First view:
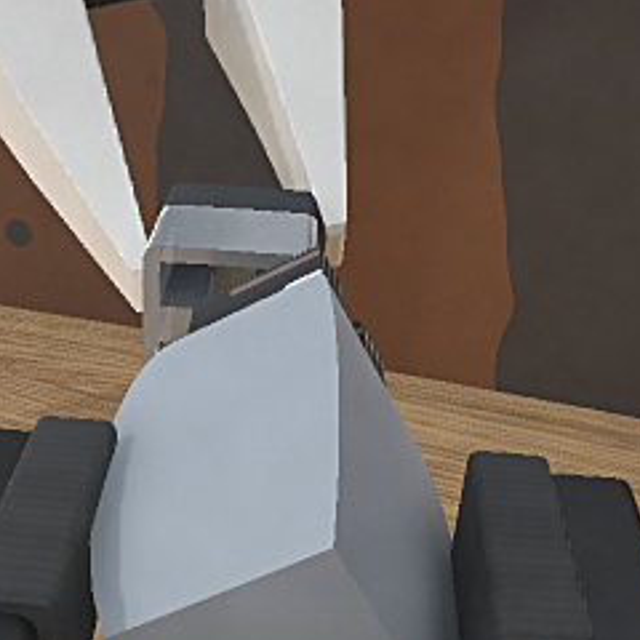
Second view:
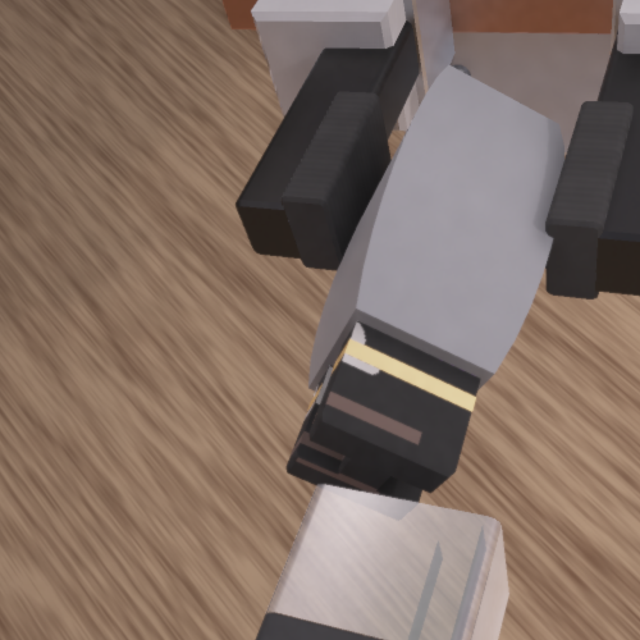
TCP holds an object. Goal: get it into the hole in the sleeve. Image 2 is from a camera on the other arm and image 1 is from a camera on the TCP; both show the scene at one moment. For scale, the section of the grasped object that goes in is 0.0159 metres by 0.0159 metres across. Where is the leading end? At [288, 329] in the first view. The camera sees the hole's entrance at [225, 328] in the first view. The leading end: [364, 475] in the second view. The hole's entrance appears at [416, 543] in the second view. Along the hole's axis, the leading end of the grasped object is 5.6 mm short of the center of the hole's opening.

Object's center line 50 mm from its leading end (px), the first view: [284, 618]
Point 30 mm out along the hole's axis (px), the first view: [199, 463]
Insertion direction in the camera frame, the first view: [0.03, -0.53, 0.85]
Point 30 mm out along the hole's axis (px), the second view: [481, 338]
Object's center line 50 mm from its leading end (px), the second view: [461, 180]
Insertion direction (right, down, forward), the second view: [-0.30, 0.83, -0.47]
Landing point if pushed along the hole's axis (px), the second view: [348, 517]
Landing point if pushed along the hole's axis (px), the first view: [290, 309]
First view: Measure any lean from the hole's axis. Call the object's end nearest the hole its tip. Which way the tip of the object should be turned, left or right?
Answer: It should be turned to the right.
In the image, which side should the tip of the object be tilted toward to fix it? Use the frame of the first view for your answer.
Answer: Right
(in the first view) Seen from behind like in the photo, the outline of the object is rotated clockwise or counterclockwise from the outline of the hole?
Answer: counterclockwise
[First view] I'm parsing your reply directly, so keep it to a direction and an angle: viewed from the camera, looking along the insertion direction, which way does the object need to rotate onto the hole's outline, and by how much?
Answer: clockwise 31°
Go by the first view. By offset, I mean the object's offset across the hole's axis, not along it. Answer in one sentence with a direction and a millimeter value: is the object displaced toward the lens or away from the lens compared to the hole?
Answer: It is displaced 3.8 mm toward the lens.
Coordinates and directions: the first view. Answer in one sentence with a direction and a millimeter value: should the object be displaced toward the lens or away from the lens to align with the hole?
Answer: It should be displaced 3.8 mm away from the lens.
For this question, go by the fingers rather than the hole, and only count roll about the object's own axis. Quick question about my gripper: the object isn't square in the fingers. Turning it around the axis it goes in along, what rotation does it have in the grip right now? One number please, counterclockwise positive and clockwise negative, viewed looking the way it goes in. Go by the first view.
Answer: 31°
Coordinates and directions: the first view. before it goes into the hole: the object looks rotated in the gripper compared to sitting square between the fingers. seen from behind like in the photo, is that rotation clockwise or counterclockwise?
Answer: counterclockwise
